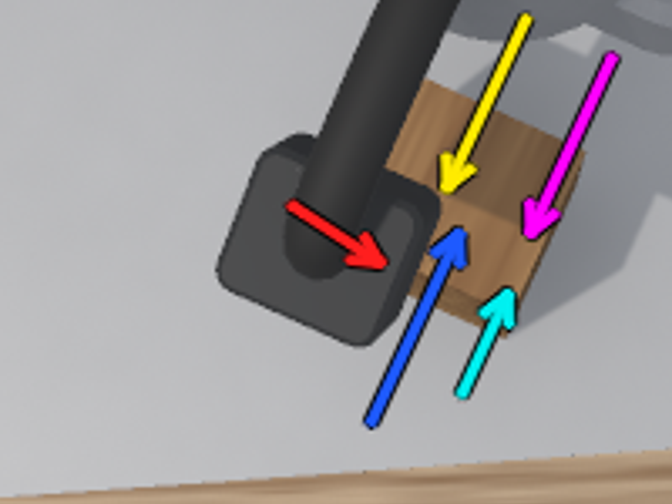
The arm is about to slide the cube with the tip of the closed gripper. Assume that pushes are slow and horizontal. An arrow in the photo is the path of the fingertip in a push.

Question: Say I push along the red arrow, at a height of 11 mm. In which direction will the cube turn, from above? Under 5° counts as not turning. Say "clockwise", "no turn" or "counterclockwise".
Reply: counterclockwise
